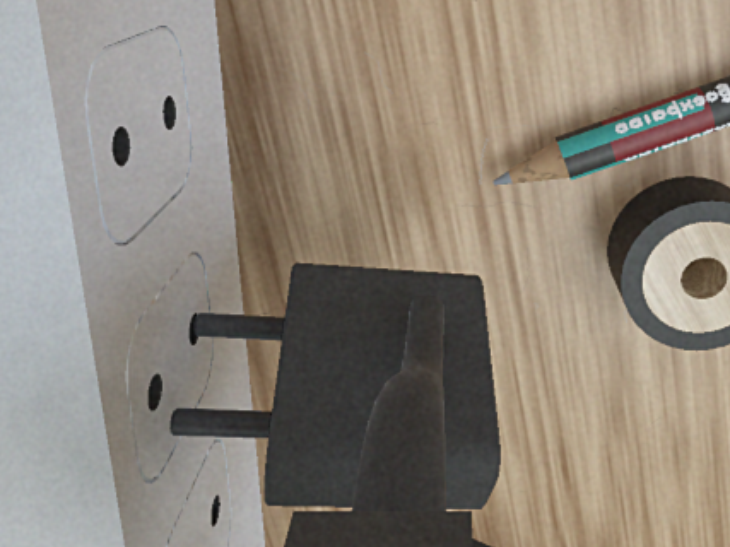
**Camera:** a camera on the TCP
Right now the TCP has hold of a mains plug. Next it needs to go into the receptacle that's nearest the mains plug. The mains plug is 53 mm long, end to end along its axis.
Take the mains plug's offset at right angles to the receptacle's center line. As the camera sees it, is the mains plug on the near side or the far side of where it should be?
the far side
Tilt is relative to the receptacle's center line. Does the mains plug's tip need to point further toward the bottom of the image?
Yes
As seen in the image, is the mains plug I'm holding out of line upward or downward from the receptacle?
downward
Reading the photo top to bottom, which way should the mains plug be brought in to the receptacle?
Toward the top
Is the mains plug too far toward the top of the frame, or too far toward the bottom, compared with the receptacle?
Too far toward the bottom
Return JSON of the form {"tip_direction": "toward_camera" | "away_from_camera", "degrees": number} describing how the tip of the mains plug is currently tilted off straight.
{"tip_direction": "toward_camera", "degrees": 10}
